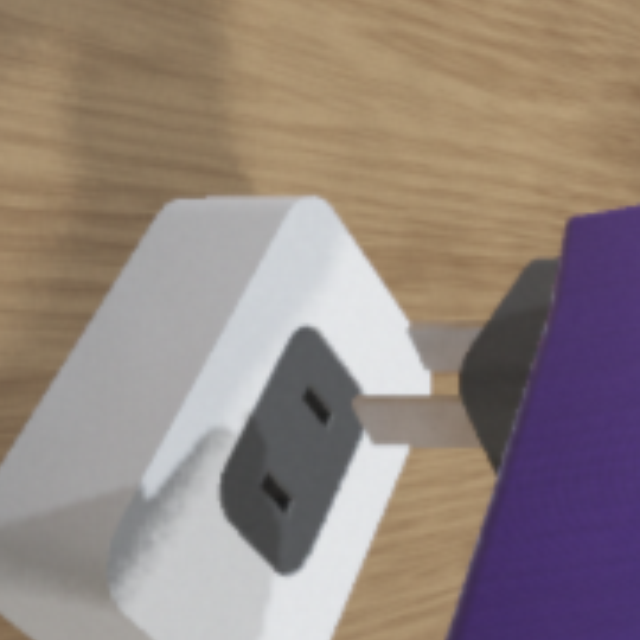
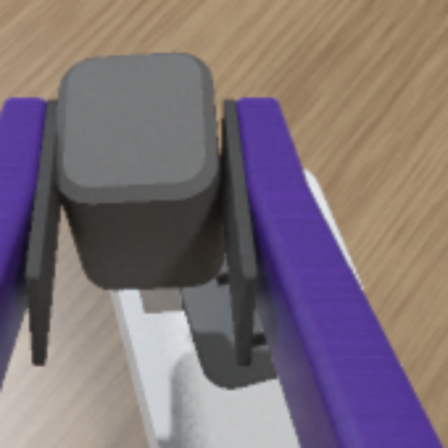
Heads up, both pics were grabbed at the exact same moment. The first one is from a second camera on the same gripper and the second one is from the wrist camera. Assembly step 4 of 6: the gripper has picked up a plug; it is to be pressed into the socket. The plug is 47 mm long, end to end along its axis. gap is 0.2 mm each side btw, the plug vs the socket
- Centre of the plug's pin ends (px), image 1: [389, 382]
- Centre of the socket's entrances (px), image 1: [299, 448]
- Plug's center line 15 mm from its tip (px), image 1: [500, 381]
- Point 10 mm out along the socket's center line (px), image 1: [366, 452]
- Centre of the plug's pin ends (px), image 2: [163, 272]
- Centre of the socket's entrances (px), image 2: [245, 306]
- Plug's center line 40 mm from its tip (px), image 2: [139, 144]
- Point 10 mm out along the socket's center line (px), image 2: [248, 281]
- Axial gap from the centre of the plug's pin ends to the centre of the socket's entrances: 21 mm
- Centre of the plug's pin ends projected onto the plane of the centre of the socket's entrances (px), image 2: [163, 327]
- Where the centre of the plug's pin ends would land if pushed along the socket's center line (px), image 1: [241, 376]
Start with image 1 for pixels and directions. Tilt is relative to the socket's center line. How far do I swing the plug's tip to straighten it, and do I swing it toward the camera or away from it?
4°, toward the camera
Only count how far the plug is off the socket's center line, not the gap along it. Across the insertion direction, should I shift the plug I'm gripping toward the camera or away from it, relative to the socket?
I should shift it away from the camera.
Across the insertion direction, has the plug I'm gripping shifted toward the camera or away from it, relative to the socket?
It has shifted toward the camera.
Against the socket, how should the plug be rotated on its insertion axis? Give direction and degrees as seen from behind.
Anticlockwise 15°
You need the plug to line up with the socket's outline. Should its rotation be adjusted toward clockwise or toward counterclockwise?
It should be adjusted toward counterclockwise.
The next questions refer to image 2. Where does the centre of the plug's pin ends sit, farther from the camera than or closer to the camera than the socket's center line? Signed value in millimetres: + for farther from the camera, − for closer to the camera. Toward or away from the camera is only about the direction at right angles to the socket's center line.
-5
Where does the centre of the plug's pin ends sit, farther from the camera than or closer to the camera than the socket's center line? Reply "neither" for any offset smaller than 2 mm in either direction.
Closer
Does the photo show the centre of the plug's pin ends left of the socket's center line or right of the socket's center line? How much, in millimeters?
Left, 15 mm
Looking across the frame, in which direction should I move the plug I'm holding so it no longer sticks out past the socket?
To the right.
